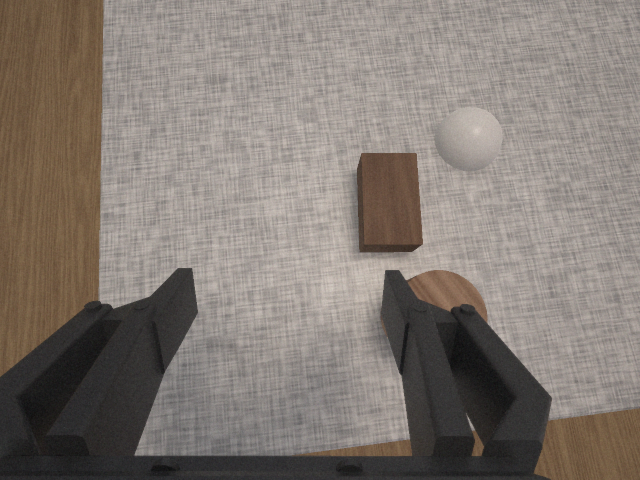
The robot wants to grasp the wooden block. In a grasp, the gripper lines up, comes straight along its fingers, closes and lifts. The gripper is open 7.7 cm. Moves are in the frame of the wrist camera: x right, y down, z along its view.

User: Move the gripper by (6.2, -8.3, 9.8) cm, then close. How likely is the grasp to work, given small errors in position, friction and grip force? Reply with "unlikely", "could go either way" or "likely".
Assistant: likely

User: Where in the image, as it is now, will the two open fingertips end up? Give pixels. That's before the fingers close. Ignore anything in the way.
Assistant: (335, 148) and (448, 150)
